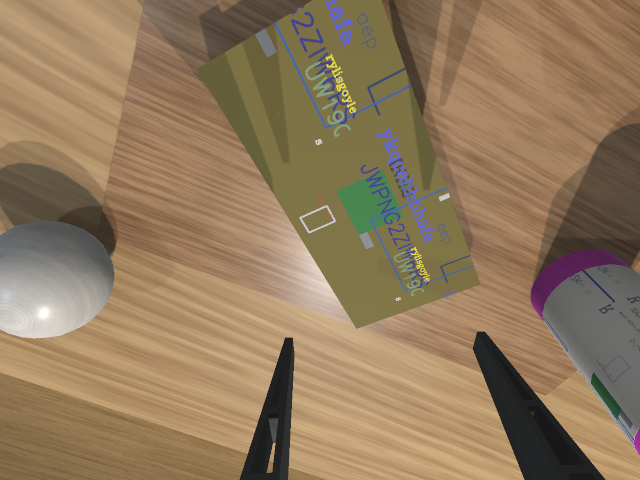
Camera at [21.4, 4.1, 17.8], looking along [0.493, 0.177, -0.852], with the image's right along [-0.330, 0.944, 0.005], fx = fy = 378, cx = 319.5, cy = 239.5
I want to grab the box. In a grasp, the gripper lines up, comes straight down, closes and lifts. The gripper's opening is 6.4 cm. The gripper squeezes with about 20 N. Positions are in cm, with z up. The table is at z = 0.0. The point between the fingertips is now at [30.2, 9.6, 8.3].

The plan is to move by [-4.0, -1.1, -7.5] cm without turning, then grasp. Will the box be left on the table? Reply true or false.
true

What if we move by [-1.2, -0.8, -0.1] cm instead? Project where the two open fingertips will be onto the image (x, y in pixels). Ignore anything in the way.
[281, 313] and [471, 306]

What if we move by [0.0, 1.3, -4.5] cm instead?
[326, 278] and [465, 273]

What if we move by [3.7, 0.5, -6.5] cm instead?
[289, 302] and [405, 298]

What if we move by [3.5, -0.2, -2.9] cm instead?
[271, 346] and [409, 342]
